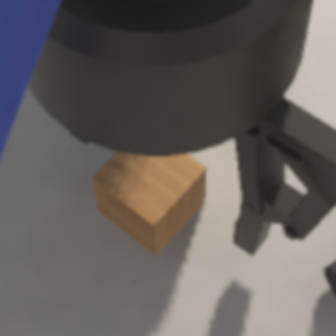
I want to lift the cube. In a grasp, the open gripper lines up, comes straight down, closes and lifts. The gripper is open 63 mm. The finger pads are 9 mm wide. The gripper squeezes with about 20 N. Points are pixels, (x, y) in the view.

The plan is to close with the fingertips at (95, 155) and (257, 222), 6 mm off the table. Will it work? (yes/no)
yes
